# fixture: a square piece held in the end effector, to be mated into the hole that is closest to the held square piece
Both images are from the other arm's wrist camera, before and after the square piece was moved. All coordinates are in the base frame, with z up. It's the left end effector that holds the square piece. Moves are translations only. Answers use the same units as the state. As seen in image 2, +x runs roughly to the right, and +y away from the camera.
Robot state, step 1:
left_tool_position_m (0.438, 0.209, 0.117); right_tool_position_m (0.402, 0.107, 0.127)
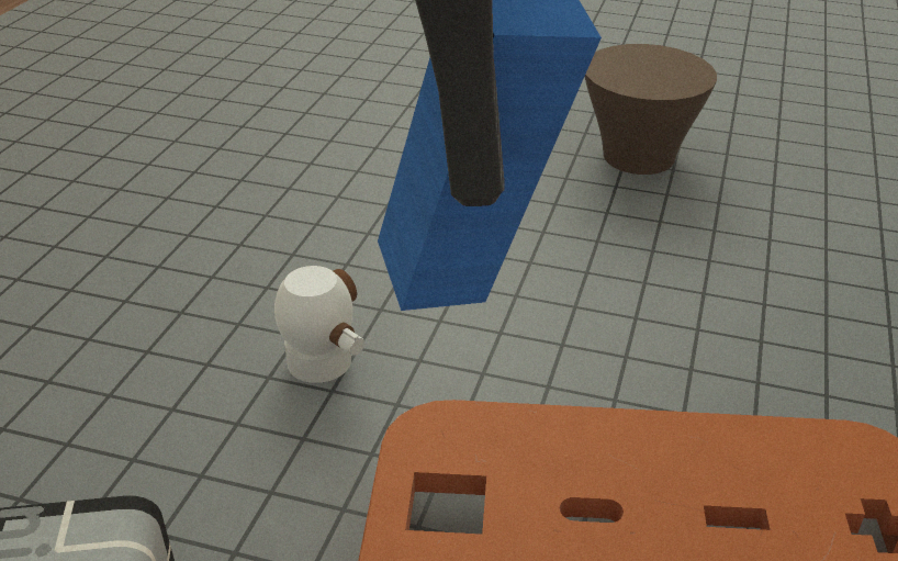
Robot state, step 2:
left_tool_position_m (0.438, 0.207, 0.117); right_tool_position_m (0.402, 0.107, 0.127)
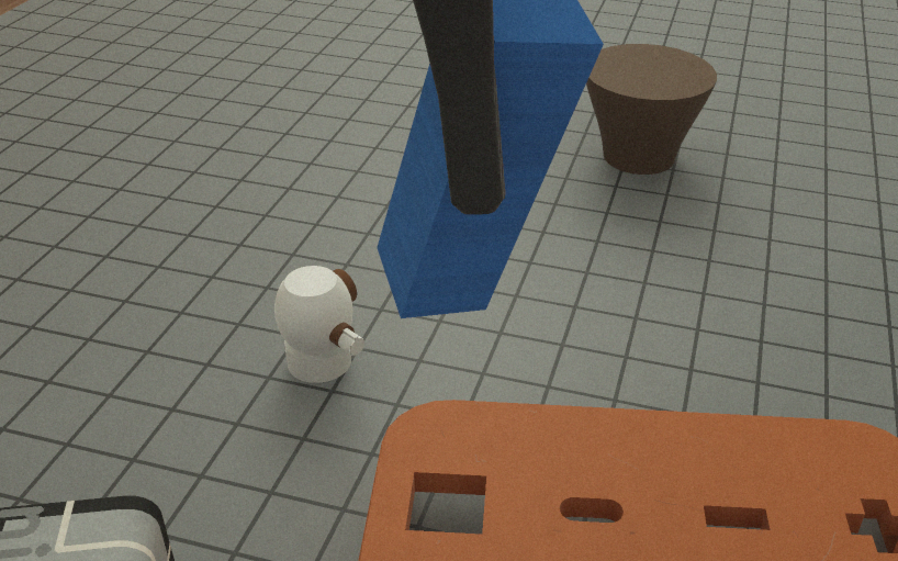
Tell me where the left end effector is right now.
(0.438, 0.207, 0.117)
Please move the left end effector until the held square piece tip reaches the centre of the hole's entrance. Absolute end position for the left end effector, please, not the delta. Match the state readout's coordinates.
(0.441, 0.208, 0.056)
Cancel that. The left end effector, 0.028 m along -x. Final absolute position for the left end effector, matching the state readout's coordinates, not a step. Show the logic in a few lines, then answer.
Now at (0.438, 0.207, 0.117)
Move by (-0.028, 0.000, 0.000)
x: 0.438 - 0.028 = 0.410
y: 0.207 + 0.000 = 0.207
z: 0.117 + 0.000 = 0.117
Answer: (0.410, 0.207, 0.117)
